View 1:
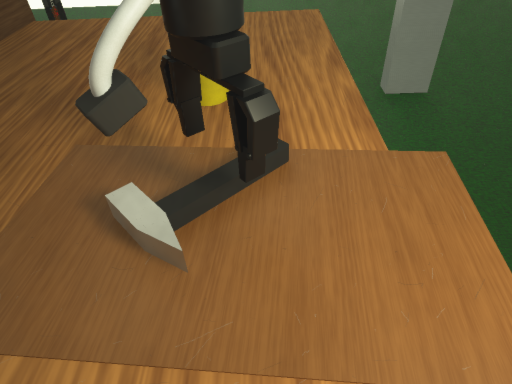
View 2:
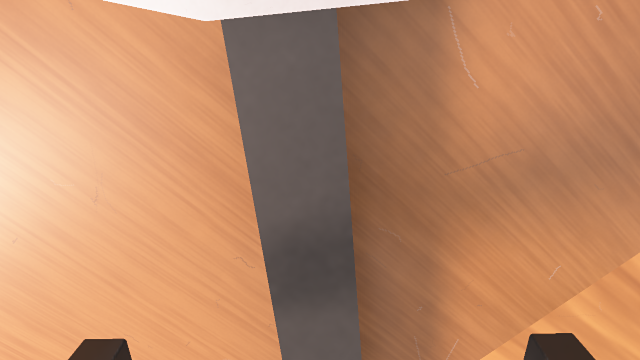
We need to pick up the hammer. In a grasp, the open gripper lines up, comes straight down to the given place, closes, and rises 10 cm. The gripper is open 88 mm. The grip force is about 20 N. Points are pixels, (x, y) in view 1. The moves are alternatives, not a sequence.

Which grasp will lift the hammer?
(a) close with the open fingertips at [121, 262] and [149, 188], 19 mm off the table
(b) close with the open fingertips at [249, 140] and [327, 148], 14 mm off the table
(a)

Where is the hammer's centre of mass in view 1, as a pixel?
[153, 217]
